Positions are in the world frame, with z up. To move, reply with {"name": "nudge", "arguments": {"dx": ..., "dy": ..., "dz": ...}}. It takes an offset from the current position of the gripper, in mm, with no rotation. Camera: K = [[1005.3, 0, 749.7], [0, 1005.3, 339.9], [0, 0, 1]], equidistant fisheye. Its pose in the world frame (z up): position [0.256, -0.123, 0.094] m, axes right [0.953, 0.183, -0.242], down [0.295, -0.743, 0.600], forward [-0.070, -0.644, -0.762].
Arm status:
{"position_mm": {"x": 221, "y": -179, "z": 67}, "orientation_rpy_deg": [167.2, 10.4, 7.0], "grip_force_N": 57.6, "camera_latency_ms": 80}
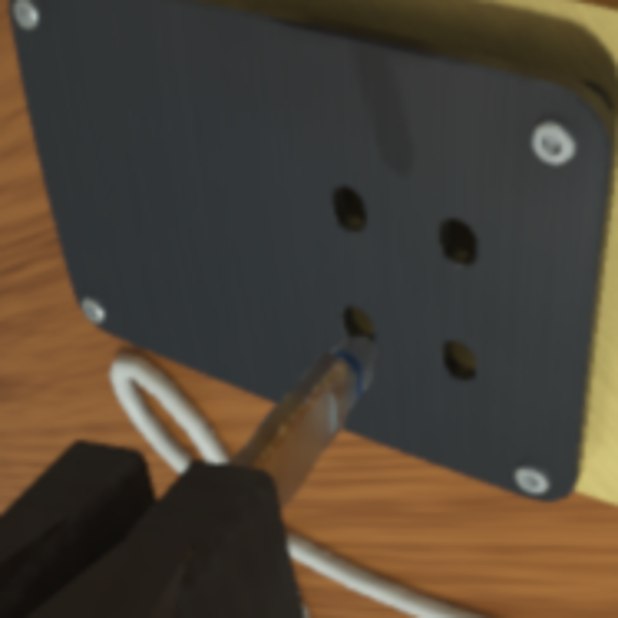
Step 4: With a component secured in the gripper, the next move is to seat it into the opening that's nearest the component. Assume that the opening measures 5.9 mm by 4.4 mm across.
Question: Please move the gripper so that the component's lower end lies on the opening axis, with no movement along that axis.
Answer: {"name": "nudge", "arguments": {"dx": 0, "dy": 0, "dz": 0}}

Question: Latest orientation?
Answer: [167.2, 10.4, 7.0]
